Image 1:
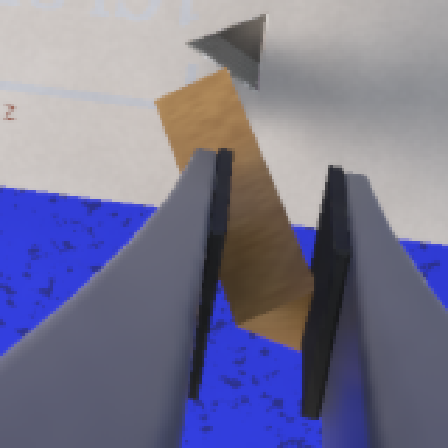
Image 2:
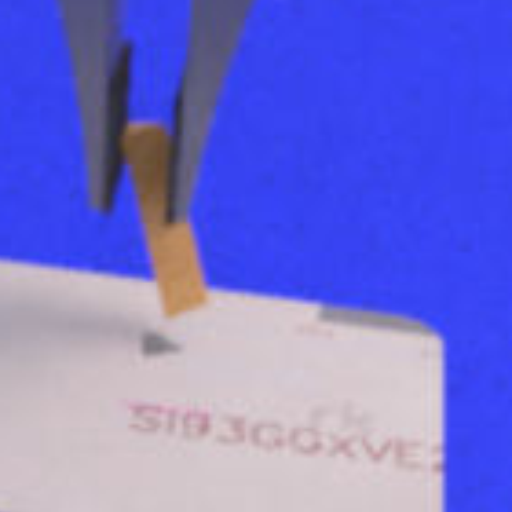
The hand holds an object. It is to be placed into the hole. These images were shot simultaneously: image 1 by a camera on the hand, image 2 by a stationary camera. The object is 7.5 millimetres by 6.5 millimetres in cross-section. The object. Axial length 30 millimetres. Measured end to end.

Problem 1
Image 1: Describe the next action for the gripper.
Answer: Tilt the object's tail end 20° left and 12° to the near side, pivoting on its tip. Shift the object 2.9 mm right and 3.2 mm to the near side. Then guide it straight in.
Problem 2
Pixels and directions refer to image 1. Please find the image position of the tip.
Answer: (197, 98)
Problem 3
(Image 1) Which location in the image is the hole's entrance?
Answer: (236, 49)
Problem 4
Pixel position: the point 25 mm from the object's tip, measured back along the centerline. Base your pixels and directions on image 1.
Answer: (269, 282)
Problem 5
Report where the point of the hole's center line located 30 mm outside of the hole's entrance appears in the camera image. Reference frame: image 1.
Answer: (214, 202)
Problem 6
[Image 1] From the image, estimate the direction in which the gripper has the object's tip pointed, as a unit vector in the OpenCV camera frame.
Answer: [-0.20, -0.68, 0.70]
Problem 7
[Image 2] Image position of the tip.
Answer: (183, 309)
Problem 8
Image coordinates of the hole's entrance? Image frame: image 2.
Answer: (158, 344)
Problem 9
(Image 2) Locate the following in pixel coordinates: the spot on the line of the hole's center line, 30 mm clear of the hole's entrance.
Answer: (176, 176)
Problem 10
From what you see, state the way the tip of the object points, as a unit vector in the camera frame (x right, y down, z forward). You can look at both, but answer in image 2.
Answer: [0.22, 0.95, 0.22]
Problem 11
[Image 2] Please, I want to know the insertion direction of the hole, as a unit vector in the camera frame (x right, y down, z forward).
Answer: [-0.11, 0.89, 0.44]
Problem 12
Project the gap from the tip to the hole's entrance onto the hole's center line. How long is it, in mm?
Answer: 5.1 mm
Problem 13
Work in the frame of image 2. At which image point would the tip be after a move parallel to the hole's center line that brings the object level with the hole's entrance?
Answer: (180, 336)
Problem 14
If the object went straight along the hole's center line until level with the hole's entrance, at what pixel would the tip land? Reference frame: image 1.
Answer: (201, 75)
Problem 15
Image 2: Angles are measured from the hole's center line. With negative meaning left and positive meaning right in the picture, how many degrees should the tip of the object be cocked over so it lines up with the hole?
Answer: -19°
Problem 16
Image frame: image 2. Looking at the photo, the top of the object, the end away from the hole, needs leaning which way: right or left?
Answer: right
